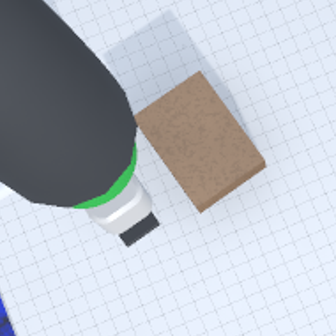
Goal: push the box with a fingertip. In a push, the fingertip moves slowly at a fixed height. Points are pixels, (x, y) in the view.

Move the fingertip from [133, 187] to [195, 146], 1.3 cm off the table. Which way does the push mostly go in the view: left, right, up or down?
right

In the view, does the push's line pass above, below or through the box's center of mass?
Through it

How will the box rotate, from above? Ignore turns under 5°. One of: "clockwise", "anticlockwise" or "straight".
straight
